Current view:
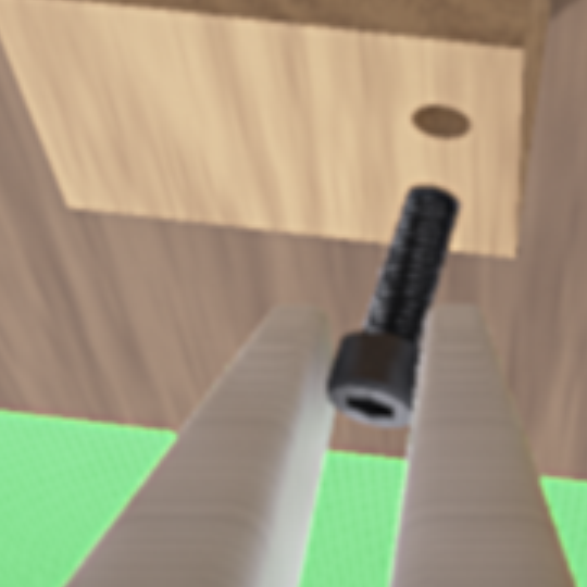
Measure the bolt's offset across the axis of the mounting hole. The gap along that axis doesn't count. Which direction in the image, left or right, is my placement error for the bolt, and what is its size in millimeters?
Right, 1 mm
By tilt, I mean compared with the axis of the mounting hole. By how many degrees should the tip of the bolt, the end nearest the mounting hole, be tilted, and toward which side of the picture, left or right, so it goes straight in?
6° to the left
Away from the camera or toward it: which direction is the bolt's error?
Toward the camera.
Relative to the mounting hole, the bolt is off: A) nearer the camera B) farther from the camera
A
